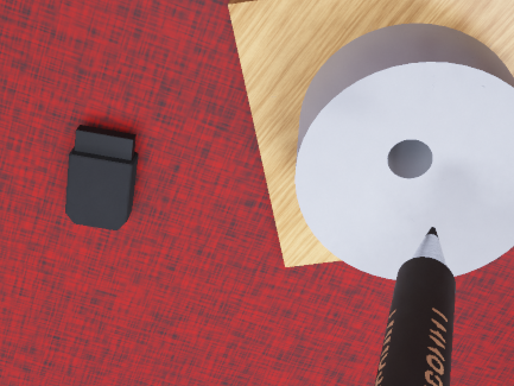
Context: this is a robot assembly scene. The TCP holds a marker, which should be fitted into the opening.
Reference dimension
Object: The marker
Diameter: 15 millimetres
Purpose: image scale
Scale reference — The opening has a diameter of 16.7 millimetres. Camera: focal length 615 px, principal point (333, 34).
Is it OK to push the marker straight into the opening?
No. Swing the marker's tail end 12 deg right and 9 deg away from the camera, pivoting on its leading end. Shift the marker 2.0 mm left and 4.8 mm away from the camera. Then guide it straight in.
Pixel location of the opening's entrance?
(410, 159)
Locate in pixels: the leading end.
(433, 229)
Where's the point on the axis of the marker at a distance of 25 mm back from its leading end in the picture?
(425, 283)
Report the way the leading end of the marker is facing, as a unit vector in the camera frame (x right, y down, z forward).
[0.23, -0.26, 0.94]
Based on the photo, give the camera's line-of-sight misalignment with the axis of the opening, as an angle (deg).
33 deg
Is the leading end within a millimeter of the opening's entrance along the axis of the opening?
No
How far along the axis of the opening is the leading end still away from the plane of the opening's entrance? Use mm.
45.1 mm
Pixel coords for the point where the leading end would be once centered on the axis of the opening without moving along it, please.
(429, 243)
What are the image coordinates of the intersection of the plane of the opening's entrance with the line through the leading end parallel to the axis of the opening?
(412, 147)
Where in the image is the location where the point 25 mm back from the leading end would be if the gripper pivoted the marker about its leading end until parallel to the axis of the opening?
(449, 293)
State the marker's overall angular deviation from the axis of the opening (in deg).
15 deg
